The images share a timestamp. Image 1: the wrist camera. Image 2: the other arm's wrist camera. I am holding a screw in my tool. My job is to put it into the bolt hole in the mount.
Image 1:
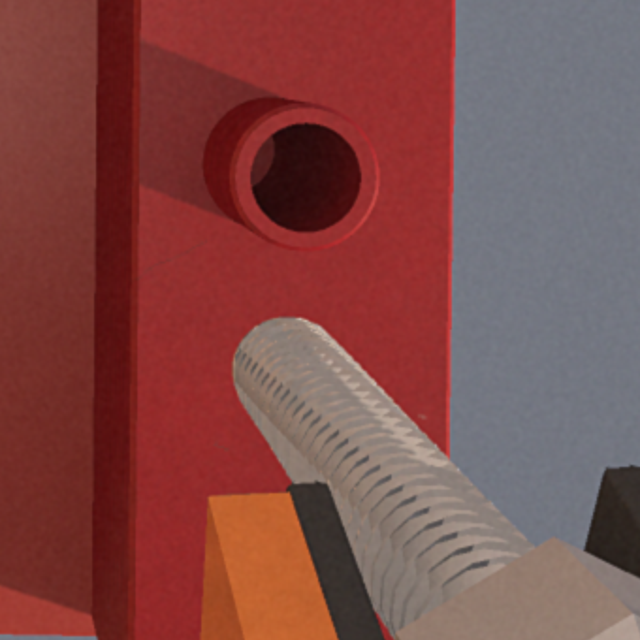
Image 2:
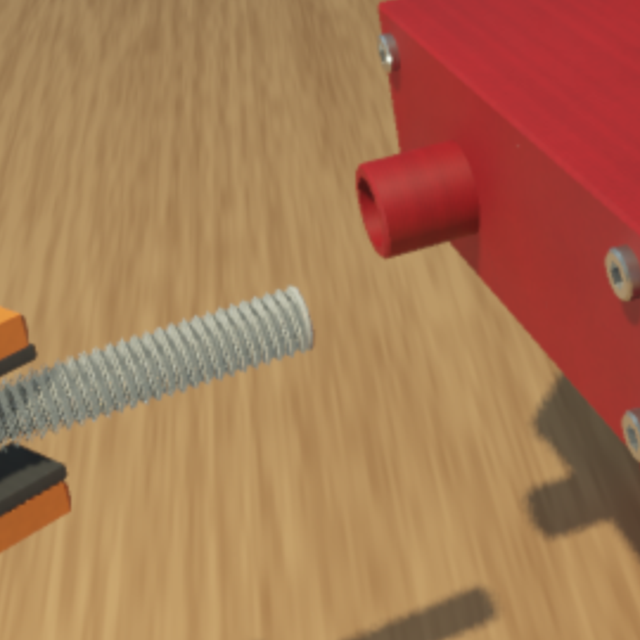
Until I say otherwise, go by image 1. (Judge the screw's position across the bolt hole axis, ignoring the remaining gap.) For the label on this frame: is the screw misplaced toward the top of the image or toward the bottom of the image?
Bottom

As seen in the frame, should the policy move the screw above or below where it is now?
Above

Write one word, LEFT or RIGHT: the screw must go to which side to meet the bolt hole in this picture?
RIGHT

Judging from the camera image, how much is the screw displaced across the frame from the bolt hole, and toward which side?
4.8 mm toward the left

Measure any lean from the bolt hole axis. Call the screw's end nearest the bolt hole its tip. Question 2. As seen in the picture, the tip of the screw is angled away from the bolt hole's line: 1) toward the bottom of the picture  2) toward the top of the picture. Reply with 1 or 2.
2

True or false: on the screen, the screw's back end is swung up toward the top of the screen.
False

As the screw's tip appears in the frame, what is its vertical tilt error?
Tip tilted up
